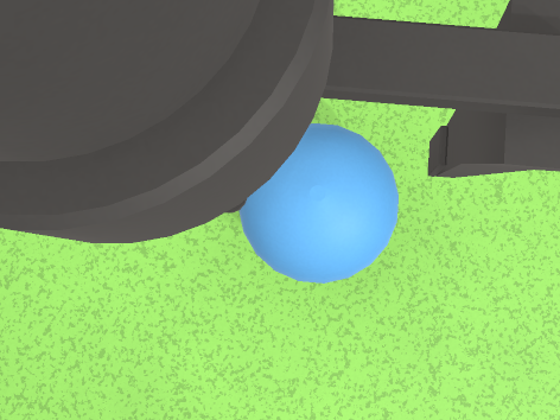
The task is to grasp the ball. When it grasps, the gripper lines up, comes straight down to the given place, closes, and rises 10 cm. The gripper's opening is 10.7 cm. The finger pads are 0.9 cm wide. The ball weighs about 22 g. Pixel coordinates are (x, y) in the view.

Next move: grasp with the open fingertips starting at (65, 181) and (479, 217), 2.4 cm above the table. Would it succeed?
Yes.
